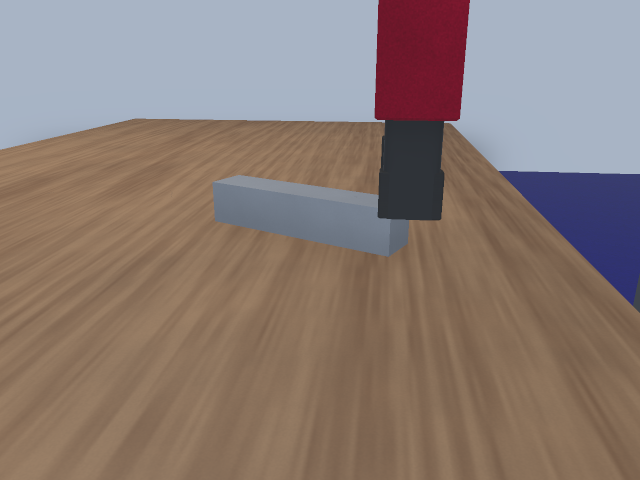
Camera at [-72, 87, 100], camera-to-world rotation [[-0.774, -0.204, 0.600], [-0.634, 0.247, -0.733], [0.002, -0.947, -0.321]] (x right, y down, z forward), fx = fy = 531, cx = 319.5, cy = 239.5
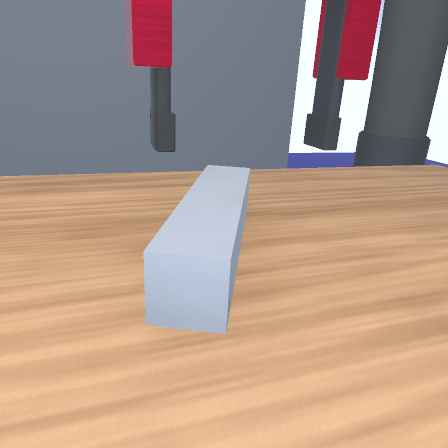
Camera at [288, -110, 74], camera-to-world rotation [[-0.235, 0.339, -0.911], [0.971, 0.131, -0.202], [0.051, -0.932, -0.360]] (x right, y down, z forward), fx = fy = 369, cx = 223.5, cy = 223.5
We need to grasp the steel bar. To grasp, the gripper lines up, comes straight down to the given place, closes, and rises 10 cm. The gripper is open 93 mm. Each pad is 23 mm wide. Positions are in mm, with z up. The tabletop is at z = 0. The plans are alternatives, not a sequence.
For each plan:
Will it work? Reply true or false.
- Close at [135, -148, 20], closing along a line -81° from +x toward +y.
true
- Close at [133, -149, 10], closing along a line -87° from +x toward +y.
true
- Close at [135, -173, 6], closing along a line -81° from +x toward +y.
true
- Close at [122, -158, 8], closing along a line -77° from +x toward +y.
true
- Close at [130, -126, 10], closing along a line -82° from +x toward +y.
true
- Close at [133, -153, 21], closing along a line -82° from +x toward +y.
true
